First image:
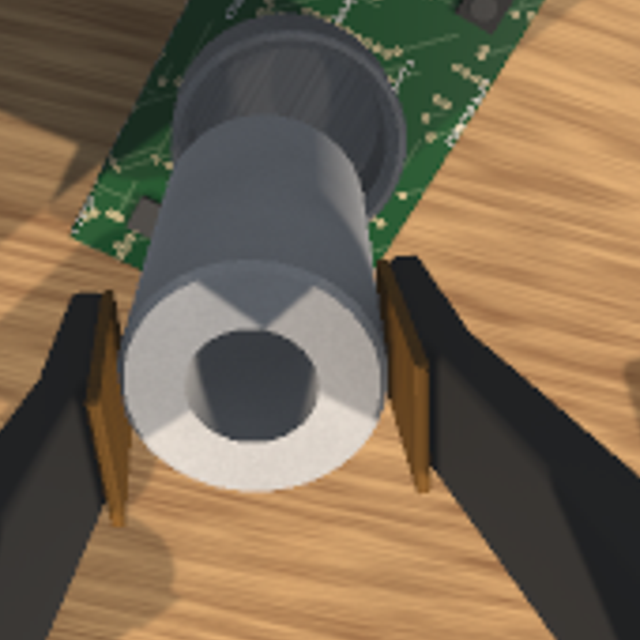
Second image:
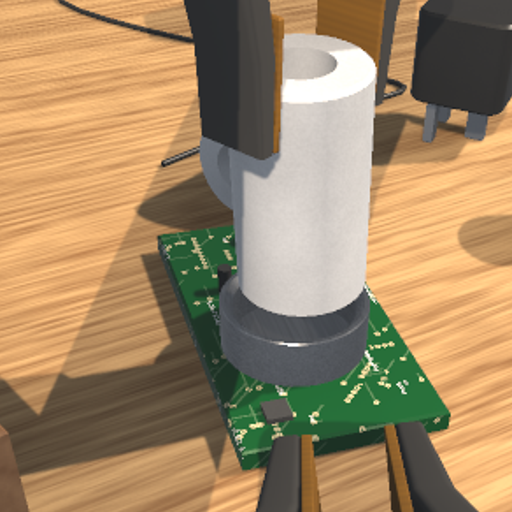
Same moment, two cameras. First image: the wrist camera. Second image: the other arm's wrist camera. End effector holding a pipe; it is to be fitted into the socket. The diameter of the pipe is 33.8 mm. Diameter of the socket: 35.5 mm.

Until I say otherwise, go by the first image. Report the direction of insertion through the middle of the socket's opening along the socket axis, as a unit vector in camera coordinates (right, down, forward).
[0.00, -0.46, 0.89]
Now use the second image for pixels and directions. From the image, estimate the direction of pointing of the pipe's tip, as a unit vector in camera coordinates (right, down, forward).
[-0.02, 0.69, 0.72]
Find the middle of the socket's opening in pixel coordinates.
(295, 298)
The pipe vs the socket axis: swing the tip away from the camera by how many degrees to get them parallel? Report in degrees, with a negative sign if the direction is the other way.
-2.4
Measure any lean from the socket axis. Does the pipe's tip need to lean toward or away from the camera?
It needs to lean toward the camera.
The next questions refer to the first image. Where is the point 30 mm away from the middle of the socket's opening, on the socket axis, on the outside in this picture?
(299, 211)
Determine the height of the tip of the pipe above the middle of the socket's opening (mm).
12.6
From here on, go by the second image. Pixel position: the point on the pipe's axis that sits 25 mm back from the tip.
(301, 192)
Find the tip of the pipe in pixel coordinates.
(301, 276)
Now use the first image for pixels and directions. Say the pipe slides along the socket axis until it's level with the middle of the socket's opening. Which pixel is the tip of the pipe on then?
(262, 182)
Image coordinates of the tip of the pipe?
(264, 209)
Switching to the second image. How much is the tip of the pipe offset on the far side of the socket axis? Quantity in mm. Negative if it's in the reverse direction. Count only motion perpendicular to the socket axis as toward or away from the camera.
-8.3
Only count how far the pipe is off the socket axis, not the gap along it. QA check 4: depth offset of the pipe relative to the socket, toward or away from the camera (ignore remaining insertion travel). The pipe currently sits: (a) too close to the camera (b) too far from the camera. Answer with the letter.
a
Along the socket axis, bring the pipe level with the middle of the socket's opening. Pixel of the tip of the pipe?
(300, 315)
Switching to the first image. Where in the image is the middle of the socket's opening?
(289, 146)
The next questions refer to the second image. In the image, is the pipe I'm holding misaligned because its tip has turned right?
Yes
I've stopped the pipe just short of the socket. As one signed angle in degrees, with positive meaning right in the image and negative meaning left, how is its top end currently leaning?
-2.1°
